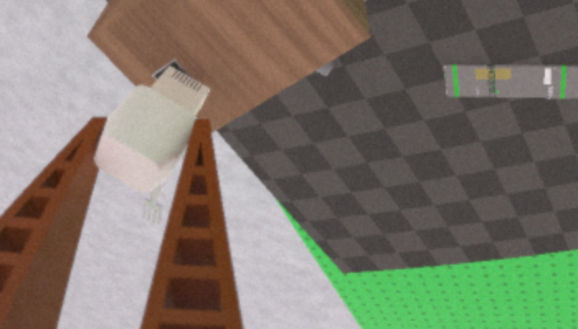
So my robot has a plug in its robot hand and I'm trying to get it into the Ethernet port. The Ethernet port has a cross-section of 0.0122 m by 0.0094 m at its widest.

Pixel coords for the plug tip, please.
(185, 86)
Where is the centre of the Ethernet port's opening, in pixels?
(180, 84)
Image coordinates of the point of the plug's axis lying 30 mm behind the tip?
(134, 153)
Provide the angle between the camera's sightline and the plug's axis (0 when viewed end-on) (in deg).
36 deg
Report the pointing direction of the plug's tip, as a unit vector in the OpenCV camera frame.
[0.23, -0.49, 0.84]
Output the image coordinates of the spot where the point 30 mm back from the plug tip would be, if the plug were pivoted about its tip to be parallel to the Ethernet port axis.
(162, 165)
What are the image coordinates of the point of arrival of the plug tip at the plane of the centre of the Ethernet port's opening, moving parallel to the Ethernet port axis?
(186, 83)
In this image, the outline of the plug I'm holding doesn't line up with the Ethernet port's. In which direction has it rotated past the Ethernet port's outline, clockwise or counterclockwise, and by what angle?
Counterclockwise, 28°.
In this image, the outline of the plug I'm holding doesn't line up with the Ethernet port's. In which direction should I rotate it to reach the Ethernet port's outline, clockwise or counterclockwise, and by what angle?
Clockwise, 28°.
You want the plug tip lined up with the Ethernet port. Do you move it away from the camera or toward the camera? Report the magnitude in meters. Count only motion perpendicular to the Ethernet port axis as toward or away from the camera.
Away, 0.0010 m
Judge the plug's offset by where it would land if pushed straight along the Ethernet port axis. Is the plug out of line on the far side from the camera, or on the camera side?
On the camera side, 1.0 mm.
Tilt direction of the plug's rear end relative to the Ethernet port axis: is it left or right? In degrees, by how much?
Left, 12 deg
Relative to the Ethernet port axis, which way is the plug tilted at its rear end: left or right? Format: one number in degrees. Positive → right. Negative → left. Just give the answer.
-12
